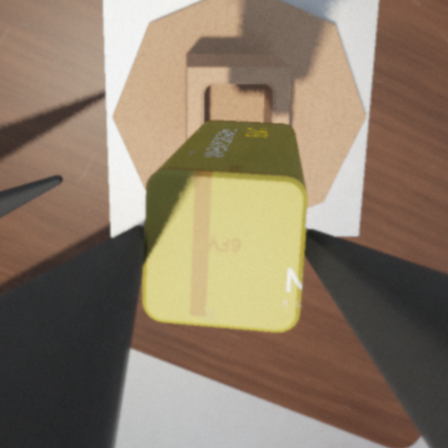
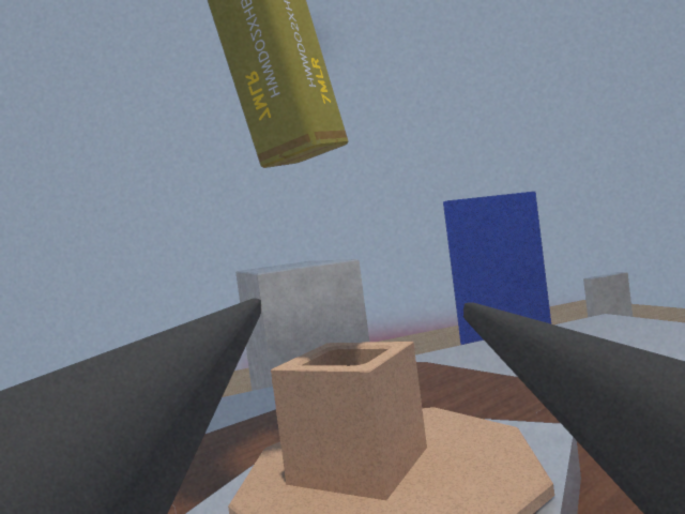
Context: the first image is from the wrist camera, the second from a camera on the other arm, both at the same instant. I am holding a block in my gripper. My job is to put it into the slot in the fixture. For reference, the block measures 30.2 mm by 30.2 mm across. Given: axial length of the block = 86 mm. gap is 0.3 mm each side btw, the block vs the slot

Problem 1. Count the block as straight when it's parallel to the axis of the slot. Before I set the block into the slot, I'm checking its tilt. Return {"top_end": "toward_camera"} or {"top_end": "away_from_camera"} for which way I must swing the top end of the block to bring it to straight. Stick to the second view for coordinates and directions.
{"top_end": "away_from_camera"}
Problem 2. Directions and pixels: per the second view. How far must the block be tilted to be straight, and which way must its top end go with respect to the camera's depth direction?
4.6 degrees, top end away from the camera
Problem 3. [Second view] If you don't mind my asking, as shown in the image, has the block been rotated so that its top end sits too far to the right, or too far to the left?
Its top end sits 9.9° too far to the left.
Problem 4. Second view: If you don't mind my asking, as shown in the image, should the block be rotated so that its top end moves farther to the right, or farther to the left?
Its top end should move 9.9° farther to the right.
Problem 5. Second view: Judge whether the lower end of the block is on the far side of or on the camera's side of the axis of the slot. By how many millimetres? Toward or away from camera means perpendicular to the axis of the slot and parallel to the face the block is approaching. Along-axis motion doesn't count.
camera's side, 3.4 mm
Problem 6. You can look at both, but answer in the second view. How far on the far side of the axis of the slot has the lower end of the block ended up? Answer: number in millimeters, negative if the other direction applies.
-3.4
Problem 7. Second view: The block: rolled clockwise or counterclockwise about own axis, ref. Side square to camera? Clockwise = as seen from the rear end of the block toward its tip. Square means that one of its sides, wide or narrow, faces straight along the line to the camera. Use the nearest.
clockwise
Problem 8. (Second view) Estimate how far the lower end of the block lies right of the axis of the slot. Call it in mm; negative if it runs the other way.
-5.4
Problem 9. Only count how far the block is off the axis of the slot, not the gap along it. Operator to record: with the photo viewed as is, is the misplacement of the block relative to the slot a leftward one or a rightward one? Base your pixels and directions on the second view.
Leftward
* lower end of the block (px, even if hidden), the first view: (245,168)
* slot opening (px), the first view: (238,118)
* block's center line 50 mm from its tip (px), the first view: (235,206)
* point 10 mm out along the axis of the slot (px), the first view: (240,123)
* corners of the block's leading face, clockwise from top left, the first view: (203,121), (293,126), (287,214), (199,208)
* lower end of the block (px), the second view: (306,155)
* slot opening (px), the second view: (345,354)
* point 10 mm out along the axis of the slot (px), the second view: (342,331)
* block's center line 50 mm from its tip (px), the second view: (269,37)
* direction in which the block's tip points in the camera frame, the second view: [0.29, 0.95, 0.11]
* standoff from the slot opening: 86.4 mm
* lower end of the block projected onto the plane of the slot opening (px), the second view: (332,358)
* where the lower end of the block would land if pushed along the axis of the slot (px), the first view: (225,112)
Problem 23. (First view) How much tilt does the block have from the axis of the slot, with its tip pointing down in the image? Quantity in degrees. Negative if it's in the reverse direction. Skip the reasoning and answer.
6.1
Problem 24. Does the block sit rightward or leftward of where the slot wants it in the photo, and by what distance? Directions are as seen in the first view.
Leftward, 5.6 mm
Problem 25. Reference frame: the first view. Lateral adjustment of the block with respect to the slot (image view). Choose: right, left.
Right
